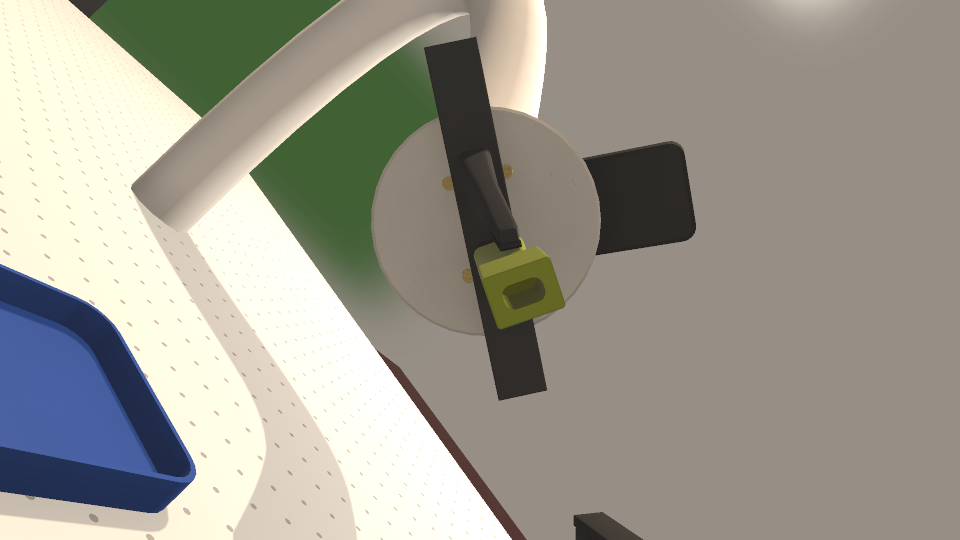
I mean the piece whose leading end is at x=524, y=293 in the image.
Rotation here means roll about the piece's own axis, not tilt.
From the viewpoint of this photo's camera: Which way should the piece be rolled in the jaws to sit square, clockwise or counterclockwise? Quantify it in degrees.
Clockwise, 7°
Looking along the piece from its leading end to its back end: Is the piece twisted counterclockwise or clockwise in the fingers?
Counterclockwise
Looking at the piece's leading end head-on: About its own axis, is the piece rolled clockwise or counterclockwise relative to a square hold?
Counterclockwise
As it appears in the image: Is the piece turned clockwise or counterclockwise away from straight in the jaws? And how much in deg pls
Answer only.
Counterclockwise, 7°
